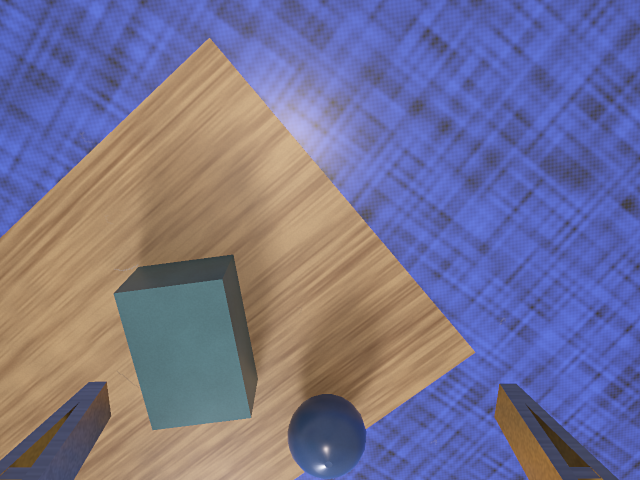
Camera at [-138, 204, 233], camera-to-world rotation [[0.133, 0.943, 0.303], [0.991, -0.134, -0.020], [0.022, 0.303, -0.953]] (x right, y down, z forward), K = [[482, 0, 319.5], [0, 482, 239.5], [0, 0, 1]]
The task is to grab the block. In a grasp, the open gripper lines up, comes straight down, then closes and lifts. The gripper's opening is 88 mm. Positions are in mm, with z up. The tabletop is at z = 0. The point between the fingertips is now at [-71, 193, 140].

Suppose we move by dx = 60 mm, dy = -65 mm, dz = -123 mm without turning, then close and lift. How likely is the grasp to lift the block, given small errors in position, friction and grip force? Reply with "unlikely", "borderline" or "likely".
likely

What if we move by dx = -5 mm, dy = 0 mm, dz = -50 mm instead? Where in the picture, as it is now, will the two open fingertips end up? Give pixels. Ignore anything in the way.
[167, 290] and [439, 292]

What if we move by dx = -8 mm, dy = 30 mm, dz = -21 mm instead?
[246, 306] and [579, 309]

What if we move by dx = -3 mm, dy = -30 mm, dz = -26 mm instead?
[35, 344] and [355, 346]
